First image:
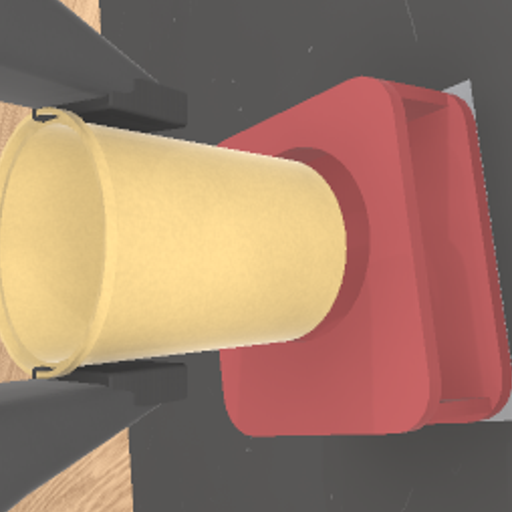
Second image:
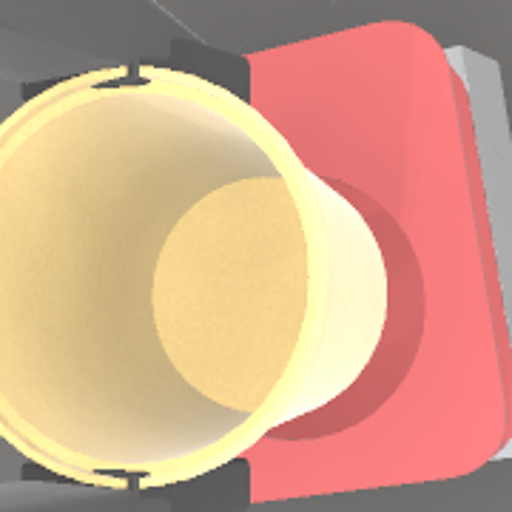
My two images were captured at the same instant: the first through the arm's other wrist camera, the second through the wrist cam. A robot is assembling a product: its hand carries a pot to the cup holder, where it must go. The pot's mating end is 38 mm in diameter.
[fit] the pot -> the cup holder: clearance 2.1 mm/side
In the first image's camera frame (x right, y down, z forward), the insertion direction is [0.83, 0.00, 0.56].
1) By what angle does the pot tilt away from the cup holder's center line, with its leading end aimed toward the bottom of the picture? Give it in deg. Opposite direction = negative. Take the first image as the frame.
0
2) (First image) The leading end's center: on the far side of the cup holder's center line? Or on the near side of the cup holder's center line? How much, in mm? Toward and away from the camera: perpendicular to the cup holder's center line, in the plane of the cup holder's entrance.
Near side, 2.5 mm
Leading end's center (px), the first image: (278, 250)
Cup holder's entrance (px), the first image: (295, 244)
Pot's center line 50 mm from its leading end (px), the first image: (67, 244)
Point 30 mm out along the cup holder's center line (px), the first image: (183, 240)
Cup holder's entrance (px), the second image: (291, 306)
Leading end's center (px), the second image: (264, 295)
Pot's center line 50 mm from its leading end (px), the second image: (142, 280)
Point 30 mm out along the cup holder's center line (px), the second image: (233, 300)
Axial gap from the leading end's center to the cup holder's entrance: 7.0 mm
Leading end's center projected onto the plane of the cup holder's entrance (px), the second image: (276, 297)
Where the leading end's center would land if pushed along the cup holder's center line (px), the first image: (302, 251)
